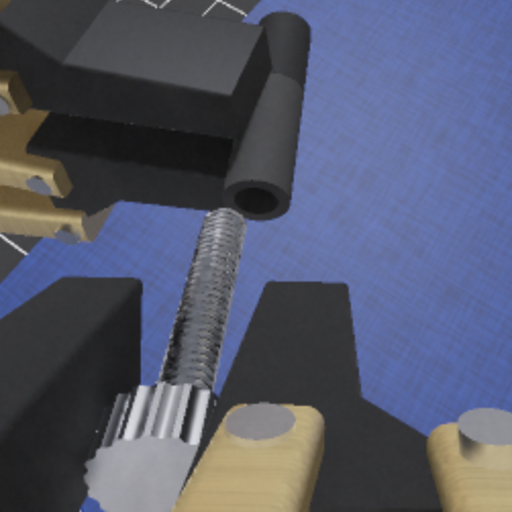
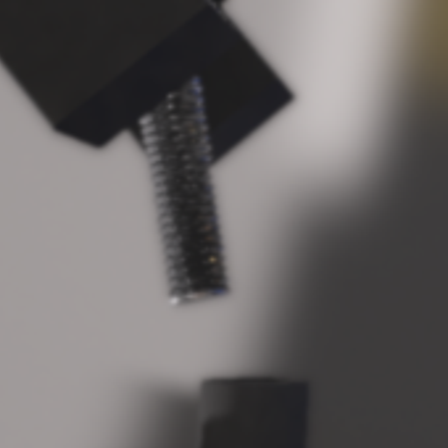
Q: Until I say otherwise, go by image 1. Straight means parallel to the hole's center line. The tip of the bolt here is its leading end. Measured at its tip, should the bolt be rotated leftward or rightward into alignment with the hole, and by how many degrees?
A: Leftward, 1.6°
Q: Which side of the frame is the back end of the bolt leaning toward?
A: Left
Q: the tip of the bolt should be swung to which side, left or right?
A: left
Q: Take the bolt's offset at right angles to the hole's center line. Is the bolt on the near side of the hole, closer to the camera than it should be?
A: Yes
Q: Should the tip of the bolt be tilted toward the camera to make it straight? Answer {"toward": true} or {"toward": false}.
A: {"toward": true}
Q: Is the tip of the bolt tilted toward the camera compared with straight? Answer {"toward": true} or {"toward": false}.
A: {"toward": false}
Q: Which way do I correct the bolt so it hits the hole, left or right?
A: right
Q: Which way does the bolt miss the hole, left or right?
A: left
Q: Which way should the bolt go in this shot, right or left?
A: It should go right.
